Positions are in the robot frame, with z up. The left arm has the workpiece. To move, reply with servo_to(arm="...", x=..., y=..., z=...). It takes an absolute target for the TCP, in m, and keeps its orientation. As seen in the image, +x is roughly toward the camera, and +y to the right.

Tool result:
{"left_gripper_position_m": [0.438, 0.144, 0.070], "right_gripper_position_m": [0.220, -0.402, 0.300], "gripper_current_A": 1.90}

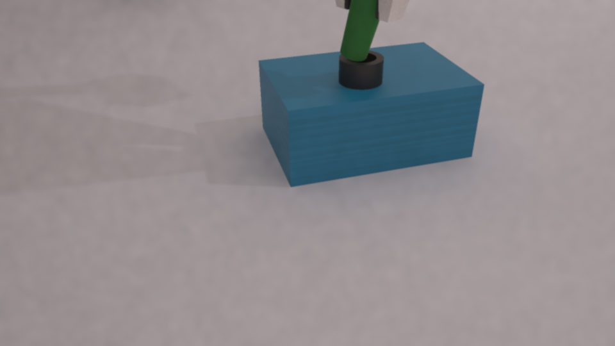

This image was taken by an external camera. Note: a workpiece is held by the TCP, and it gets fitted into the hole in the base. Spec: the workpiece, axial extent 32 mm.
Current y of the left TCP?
0.144 m
